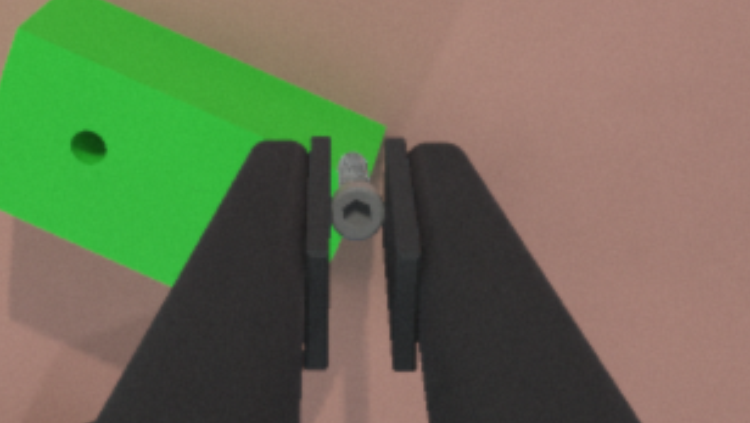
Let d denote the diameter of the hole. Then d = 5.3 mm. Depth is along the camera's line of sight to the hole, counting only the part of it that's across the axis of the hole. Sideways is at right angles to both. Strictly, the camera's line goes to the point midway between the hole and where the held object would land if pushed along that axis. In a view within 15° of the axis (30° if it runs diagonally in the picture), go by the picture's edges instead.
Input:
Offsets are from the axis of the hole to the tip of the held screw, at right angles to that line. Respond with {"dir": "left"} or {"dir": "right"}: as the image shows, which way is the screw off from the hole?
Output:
{"dir": "right"}
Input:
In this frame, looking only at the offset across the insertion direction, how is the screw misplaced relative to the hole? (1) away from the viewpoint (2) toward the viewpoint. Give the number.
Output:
2
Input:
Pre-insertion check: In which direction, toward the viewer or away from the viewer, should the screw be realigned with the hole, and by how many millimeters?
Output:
Away from the viewer, 20 mm
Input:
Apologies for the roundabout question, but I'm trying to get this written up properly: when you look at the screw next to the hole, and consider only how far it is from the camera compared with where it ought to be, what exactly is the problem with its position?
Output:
It's too close to the camera
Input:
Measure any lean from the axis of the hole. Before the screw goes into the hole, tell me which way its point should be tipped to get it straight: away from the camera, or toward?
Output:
Toward
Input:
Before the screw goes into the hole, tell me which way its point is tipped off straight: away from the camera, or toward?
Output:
Away
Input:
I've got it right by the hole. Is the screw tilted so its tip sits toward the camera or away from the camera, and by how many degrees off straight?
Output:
Tip away from the camera, 18°
